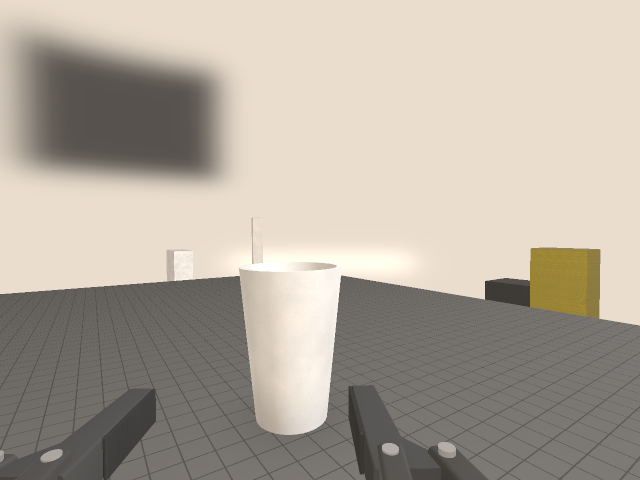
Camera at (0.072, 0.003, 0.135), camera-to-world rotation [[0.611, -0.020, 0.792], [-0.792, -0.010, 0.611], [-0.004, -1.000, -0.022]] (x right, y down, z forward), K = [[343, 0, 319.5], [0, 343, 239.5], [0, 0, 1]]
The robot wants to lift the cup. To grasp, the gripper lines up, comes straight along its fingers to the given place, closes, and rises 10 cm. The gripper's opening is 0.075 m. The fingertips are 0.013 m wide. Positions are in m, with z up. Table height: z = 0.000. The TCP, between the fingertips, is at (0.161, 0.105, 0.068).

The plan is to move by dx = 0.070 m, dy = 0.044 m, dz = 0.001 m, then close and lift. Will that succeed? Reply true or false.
false

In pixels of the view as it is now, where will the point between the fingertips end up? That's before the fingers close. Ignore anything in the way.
(290, 337)

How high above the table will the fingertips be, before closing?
0.069 m
